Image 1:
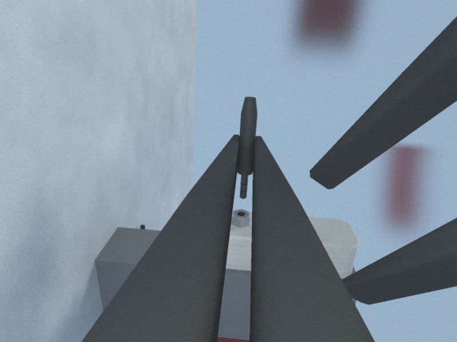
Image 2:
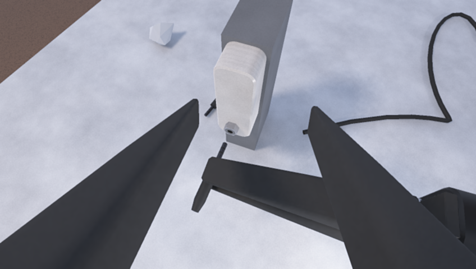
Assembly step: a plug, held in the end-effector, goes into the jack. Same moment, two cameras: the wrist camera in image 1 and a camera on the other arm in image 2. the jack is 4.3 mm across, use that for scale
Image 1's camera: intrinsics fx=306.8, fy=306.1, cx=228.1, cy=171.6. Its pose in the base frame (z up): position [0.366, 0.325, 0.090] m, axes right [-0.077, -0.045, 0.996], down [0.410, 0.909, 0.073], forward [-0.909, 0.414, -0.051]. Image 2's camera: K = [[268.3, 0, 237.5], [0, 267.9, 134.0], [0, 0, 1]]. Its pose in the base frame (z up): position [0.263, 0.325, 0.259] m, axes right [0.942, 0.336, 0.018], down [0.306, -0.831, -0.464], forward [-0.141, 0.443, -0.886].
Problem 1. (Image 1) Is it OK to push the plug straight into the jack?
Yes. It's lined up and straight, so guide it straight in.
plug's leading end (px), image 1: [243, 197]
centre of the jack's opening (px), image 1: [241, 213]
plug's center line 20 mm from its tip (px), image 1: [245, 160]
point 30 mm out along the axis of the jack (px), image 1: [245, 160]
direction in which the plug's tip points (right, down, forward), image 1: [-0.05, 0.92, 0.39]
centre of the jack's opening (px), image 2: [230, 131]
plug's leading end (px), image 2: [225, 143]
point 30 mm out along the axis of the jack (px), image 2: [214, 168]
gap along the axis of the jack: 9.7 mm
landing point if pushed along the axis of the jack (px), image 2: [230, 131]
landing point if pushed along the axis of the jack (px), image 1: [241, 214]
